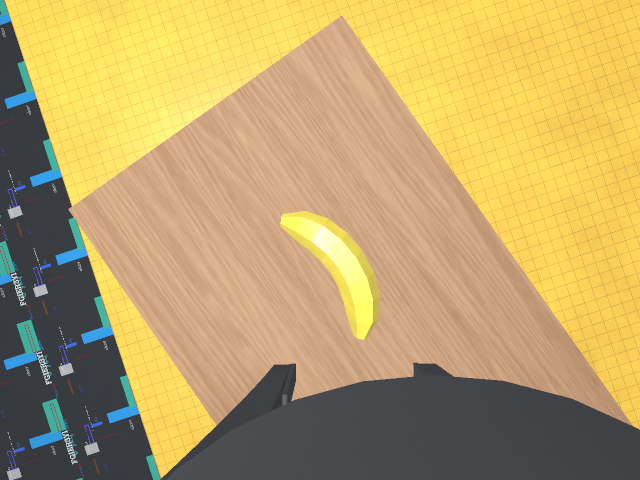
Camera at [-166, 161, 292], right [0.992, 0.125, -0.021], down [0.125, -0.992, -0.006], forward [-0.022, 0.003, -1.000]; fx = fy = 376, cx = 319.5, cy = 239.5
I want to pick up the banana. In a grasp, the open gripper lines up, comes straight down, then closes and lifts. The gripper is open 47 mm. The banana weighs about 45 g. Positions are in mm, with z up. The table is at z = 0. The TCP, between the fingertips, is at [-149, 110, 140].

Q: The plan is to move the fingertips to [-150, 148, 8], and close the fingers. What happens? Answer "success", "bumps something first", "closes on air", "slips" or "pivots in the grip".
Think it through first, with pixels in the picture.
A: Open fingertips: [315, 261] and [377, 260]
Their height above the table: 8 mm
Way in: clear.
The fingers overlap it by 17 mm from their tips.
Width at the pads: 37 mm
Once gripped, the pads press on it about 10° from head-on.
Weight: about 45 g
Center of mass: [340, 266], 5 mm horizontally from the middle of where it's gripped
The pads can hold that.
Answer: success
